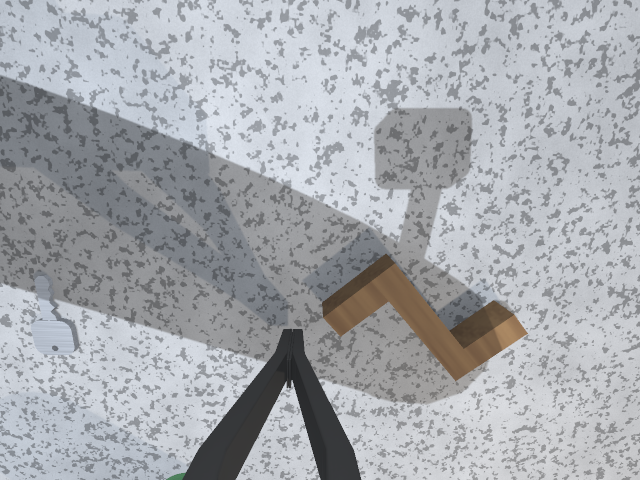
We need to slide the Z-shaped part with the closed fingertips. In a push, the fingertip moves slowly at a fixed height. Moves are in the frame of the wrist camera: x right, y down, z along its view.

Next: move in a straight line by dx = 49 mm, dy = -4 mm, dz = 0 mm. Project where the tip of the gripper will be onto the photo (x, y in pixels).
(373, 335)

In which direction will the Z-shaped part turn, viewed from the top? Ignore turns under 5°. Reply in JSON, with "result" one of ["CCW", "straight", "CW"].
{"result": "straight"}

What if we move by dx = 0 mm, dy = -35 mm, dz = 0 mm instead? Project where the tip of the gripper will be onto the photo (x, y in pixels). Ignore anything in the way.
(292, 284)

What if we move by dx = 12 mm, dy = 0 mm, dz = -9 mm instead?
(312, 347)
